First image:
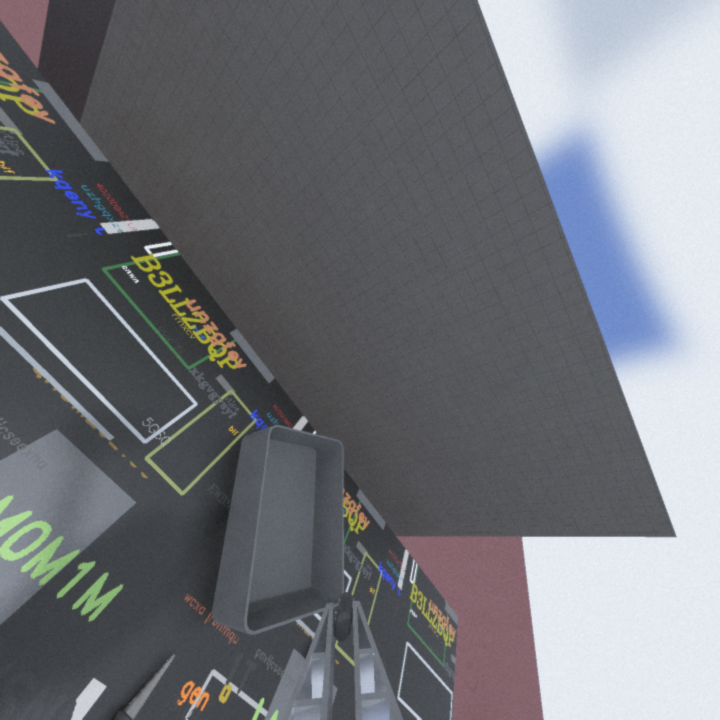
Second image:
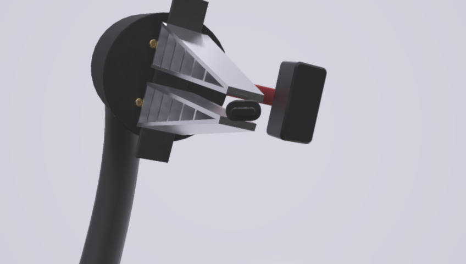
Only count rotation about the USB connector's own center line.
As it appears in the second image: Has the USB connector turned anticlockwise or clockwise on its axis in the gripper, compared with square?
Anticlockwise

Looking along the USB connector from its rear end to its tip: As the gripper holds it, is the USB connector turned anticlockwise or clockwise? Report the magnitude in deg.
Clockwise, 16°

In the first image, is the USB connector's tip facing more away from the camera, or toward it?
Away

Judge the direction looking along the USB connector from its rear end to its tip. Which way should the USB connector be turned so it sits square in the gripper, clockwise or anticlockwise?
Anticlockwise
